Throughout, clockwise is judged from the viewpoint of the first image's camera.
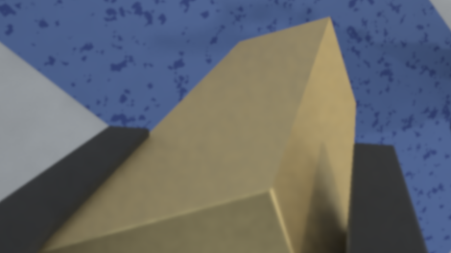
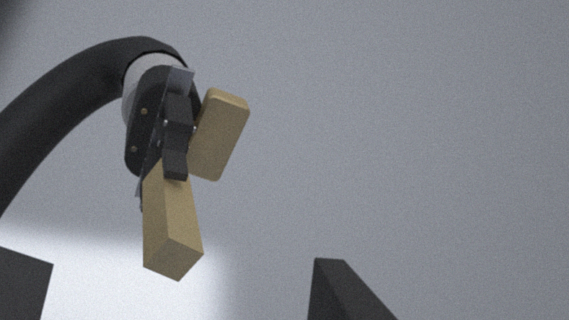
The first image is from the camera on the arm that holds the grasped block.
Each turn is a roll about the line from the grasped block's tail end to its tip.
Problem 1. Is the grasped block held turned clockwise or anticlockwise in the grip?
Anticlockwise
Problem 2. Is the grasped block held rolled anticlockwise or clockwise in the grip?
Anticlockwise
